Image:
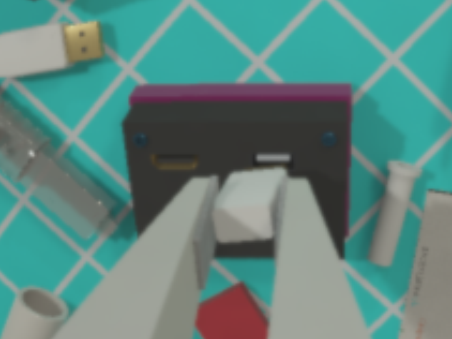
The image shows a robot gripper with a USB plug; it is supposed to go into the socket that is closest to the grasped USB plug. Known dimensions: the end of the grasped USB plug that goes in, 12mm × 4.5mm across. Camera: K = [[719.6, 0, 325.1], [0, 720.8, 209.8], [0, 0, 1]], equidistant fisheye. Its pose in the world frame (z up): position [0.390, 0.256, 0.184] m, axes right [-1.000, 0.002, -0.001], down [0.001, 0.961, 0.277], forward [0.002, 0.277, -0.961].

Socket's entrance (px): x=273, y=161
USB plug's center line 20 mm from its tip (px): x=255, y=196
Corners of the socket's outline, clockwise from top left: x=252, y=154, x=293, y=154, x=294, y=168, x=253, y=168
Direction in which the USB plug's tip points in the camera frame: [0.07, -0.35, 0.94]
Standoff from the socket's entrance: 10.9 mm
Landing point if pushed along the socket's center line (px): x=269, y=156
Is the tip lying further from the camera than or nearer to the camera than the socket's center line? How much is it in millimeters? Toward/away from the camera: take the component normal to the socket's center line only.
Nearer, 1.5 mm
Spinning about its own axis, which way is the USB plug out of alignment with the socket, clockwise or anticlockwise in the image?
It's out anticlockwise.
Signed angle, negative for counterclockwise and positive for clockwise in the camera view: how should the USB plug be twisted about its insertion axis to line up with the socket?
7.5°
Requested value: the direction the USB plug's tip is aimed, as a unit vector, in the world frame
[-0.06, -0.07, -1.00]
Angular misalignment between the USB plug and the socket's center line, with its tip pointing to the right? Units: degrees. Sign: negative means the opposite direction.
5.3
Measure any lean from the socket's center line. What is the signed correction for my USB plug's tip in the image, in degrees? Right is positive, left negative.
-5.3°
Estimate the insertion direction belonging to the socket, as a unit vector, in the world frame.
[0.00, -0.25, -0.97]
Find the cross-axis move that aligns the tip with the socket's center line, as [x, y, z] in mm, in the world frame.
[-1.2, 1.7, -0.4]
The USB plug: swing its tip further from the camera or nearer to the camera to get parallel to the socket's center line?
Nearer
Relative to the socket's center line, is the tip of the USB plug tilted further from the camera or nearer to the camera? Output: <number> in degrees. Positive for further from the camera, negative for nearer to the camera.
9.5
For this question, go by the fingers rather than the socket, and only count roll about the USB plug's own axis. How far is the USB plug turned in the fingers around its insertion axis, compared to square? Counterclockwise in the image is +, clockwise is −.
7.2°
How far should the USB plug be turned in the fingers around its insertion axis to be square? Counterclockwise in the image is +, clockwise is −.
-7.2°
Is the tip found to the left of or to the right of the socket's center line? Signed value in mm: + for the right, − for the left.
-1.5
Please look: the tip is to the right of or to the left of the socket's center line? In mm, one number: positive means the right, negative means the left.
-1.5
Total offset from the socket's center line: 2.2 mm
